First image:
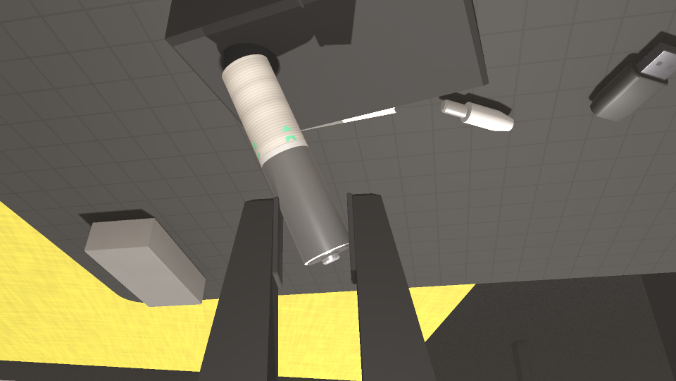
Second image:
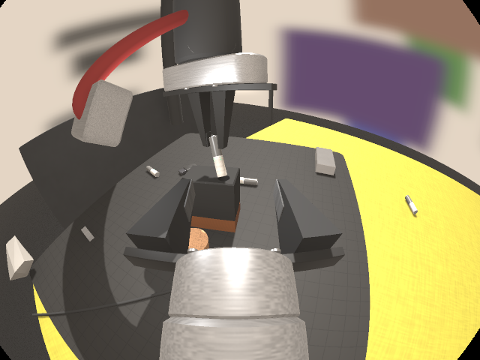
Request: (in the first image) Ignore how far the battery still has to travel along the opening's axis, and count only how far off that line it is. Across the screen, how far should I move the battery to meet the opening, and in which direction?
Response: 1.0 mm to the right
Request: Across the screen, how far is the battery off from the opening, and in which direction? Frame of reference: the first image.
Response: 1.0 mm to the left
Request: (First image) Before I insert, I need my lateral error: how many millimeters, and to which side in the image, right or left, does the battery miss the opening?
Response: 1.0 mm, left
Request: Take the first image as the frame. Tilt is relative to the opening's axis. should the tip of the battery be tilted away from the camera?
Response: yes
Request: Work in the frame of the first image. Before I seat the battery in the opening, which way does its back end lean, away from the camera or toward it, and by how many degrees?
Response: Away from the camera, by 12 degrees.
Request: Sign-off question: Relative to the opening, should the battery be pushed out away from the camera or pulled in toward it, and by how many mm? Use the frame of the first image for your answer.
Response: Out away from the camera, 3.0 mm
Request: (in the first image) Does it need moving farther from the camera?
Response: Yes.
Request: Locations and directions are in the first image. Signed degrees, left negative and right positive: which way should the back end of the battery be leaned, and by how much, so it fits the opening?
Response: -27°
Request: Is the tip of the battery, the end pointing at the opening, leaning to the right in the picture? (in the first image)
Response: No
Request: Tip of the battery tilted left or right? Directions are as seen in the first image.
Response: Left
